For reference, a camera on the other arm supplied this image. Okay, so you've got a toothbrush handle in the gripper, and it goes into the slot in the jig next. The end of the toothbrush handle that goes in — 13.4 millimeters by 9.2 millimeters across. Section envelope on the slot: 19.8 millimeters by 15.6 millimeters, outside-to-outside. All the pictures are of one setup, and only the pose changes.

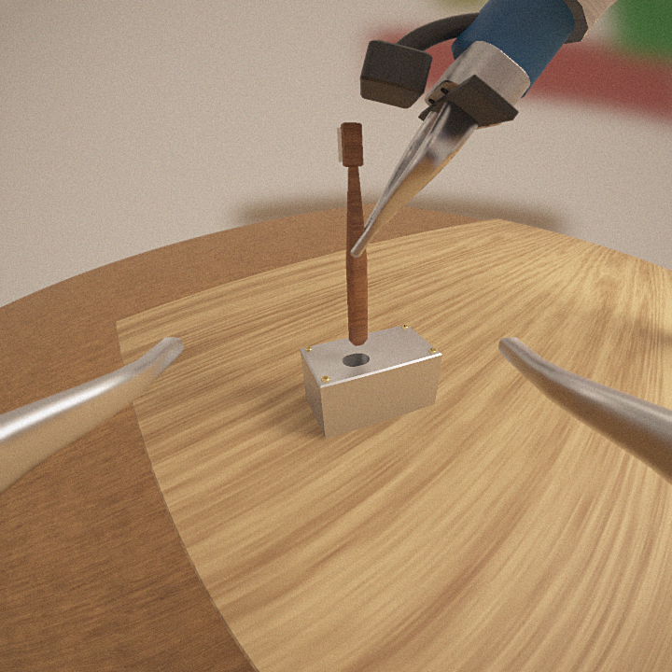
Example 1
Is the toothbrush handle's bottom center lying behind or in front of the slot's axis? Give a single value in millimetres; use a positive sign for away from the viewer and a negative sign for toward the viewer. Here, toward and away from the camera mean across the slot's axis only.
1

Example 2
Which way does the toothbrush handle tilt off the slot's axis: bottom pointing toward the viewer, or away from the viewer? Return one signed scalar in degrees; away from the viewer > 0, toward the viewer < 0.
0

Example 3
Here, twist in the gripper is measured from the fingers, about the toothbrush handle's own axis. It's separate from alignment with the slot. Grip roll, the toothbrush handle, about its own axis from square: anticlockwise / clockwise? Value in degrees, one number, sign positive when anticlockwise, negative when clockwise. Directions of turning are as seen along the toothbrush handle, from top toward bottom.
24

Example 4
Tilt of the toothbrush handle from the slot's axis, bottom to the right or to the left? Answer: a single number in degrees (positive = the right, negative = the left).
0

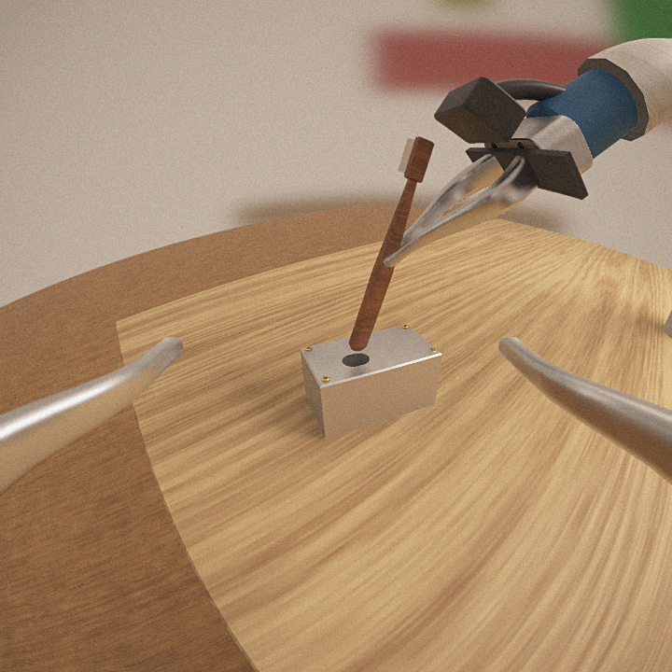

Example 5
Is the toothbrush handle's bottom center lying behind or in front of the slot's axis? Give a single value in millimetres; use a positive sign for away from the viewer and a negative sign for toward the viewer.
-2

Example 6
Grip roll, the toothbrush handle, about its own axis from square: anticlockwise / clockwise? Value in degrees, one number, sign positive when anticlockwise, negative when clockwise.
22

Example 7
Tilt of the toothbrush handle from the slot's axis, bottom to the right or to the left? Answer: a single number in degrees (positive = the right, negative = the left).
-18

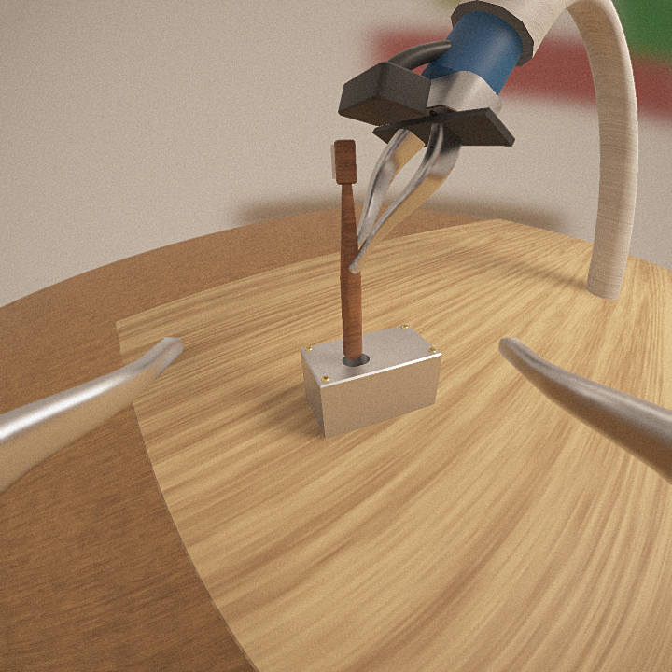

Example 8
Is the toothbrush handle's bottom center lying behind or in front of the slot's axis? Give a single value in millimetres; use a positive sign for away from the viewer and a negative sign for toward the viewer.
-1

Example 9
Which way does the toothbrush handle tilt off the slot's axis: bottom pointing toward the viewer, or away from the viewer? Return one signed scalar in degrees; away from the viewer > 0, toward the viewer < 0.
0

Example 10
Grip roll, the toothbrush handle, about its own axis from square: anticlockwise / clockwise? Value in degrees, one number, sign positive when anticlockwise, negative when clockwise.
0

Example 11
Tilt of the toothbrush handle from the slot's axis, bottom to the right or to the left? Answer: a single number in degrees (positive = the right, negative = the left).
0

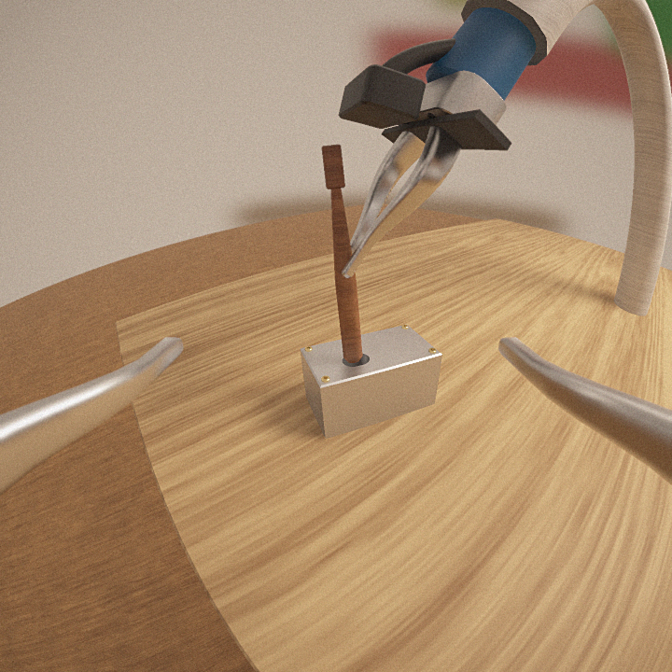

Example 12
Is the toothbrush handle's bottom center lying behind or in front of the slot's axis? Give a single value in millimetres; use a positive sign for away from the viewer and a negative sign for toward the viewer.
-2

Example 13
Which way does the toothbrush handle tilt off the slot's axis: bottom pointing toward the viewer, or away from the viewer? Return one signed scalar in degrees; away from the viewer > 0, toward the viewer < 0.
-2

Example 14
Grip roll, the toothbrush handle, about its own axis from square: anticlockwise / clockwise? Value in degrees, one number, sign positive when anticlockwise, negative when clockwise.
-11

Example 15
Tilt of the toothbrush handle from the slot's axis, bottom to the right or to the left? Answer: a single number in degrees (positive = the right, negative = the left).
3

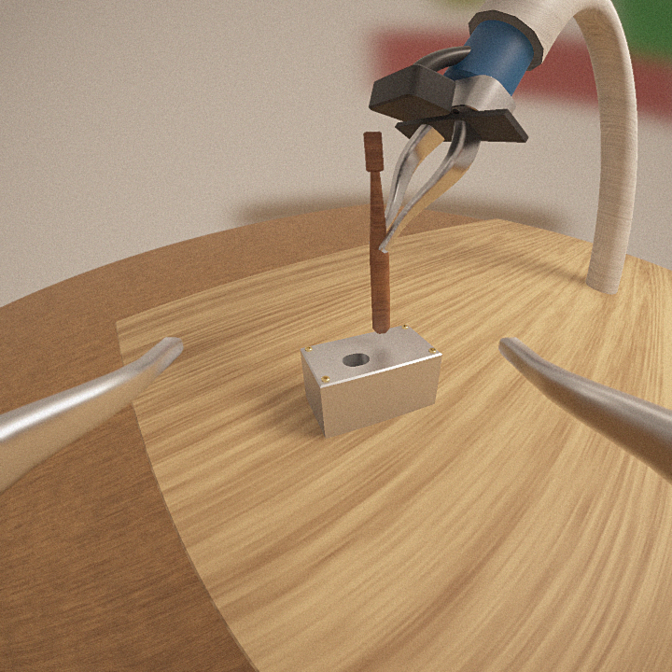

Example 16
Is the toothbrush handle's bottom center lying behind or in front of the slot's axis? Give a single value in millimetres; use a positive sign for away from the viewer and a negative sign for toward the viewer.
24

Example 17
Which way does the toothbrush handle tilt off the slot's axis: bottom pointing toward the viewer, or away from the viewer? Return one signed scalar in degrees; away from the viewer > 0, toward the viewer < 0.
1

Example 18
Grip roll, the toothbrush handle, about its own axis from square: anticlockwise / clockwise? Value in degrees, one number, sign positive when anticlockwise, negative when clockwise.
-19

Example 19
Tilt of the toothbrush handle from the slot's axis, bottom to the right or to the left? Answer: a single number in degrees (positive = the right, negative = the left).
2

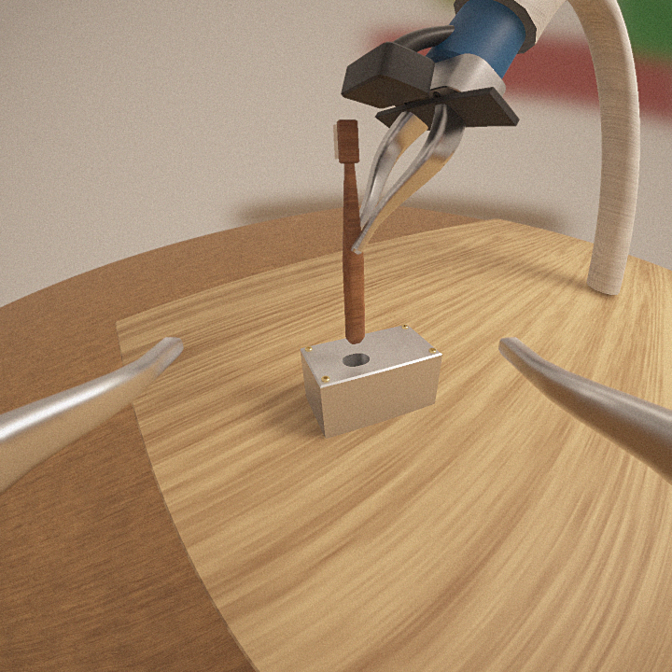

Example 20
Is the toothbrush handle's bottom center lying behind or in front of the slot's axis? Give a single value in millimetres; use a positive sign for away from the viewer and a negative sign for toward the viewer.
0

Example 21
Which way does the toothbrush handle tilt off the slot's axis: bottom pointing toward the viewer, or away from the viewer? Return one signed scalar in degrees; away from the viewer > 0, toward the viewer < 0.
0

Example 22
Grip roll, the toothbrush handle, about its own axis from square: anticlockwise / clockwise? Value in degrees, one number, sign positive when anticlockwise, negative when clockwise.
0

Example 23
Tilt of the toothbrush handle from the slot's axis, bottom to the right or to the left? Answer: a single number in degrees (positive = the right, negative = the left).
0
